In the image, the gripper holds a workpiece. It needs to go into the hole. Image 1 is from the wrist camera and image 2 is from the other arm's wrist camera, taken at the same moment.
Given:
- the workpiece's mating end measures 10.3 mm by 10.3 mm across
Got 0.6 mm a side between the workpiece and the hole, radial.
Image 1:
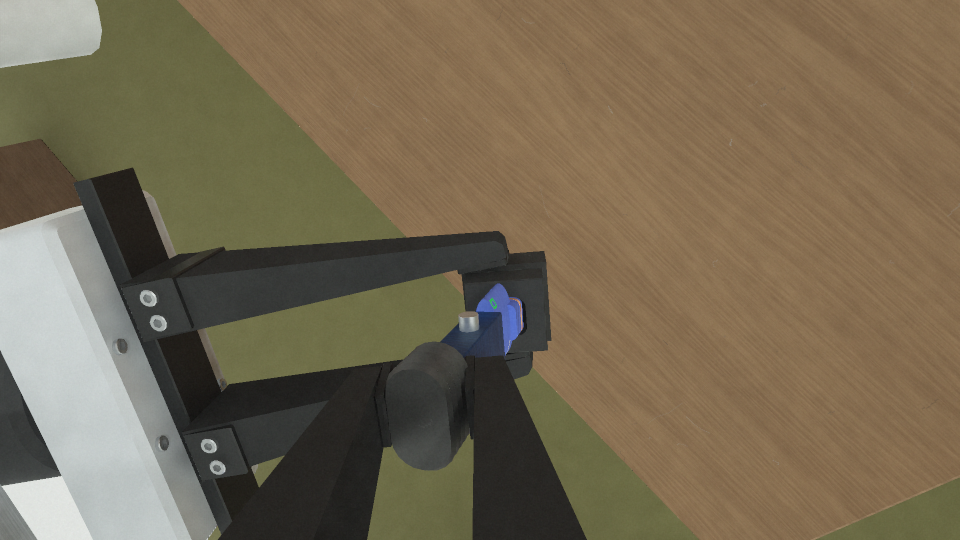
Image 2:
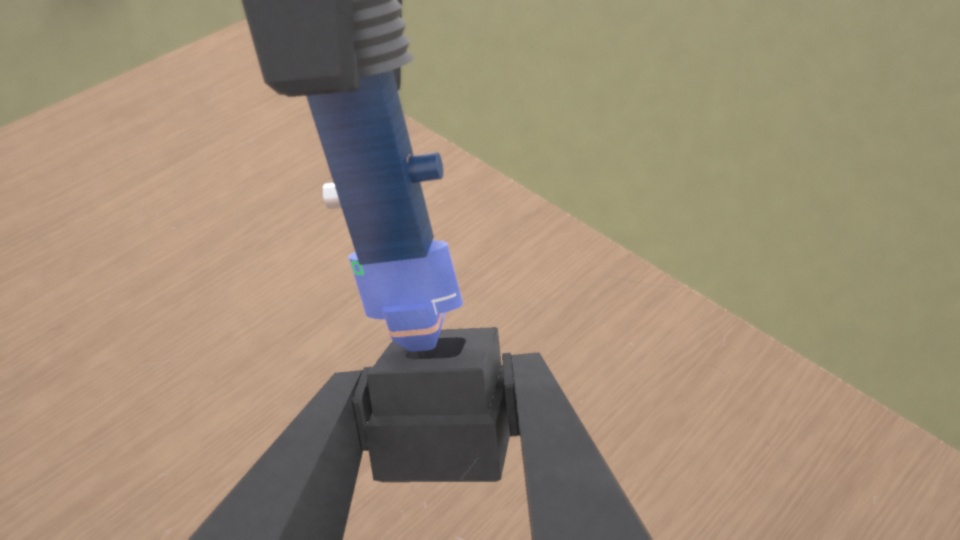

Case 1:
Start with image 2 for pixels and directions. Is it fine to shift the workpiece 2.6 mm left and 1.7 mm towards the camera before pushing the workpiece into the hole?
Not yet. That move goes the wrong way. Swing the workpiece's back end 7° right and 13° away from the camera, pivoting on its tip. Move the workpiece 2.6 mm right and 1.7 mm towards the camera. Then slide it straight in.

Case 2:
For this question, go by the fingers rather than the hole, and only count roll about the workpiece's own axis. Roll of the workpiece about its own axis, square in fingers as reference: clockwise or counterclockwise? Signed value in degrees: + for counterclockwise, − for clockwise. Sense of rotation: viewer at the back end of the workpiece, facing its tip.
-1
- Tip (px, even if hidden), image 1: [508, 309]
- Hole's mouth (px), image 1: [506, 317]
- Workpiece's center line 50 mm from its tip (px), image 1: [450, 381]
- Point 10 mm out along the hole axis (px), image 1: [506, 331]
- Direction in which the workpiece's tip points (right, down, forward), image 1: [0.30, -0.26, 0.92]
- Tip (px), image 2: [423, 342]
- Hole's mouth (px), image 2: [436, 347]
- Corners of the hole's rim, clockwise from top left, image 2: [416, 338], [468, 336], [458, 357], [402, 359]
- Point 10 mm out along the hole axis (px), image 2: [430, 301]
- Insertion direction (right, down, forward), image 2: [0.10, 0.96, 0.25]
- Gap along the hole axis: 1.0 mm
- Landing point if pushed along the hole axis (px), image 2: [423, 346]
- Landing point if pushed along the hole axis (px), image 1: [508, 308]

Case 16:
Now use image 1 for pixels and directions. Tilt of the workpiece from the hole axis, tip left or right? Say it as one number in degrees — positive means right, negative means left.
15
